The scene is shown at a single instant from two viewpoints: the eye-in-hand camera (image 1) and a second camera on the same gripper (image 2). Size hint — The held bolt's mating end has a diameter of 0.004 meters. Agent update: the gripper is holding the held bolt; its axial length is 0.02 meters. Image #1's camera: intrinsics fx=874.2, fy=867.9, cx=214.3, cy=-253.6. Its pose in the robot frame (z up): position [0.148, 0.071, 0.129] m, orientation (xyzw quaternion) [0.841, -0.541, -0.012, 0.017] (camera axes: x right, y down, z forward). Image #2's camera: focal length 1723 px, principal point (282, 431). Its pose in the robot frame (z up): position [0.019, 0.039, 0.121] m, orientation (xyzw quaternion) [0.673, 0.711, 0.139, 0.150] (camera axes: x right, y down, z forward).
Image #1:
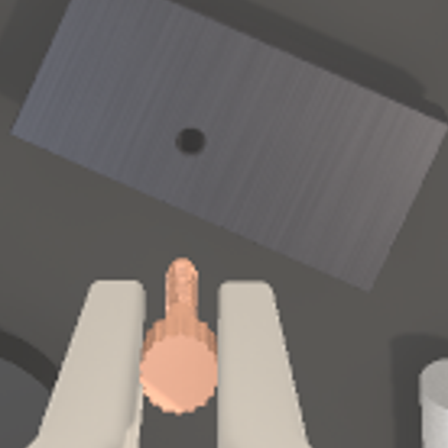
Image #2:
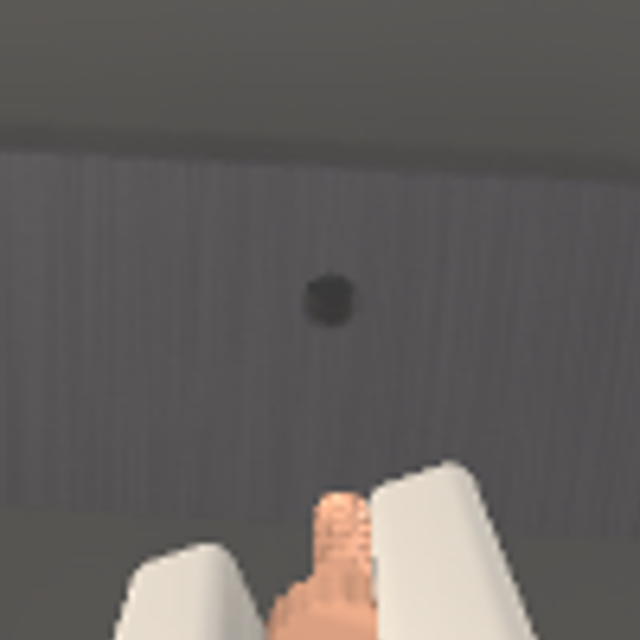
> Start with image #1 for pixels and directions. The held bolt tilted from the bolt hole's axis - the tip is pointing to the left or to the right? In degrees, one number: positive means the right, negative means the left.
-1

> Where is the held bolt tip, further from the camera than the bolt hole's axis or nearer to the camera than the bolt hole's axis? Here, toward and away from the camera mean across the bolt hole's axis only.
Nearer

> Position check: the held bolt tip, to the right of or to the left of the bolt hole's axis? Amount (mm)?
0 mm

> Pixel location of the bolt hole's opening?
(190, 142)

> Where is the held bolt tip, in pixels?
(182, 271)

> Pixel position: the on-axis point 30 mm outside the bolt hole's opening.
(185, 238)

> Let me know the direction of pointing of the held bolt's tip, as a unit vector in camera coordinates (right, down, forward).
[-0.02, -0.01, 1.00]

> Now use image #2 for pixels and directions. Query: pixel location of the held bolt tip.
(342, 514)

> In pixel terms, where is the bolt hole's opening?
(331, 302)

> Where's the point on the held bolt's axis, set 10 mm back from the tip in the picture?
(341, 585)

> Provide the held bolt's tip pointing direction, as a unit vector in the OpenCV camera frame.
[0.04, -0.43, 0.90]

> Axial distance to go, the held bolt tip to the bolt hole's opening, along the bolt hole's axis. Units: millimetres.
41 mm

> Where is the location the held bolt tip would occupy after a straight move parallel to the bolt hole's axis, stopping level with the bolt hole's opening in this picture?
(339, 321)

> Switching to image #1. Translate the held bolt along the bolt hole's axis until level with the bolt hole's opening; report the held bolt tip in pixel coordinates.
(190, 131)

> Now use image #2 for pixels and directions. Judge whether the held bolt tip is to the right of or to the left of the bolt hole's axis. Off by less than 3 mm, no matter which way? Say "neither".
neither
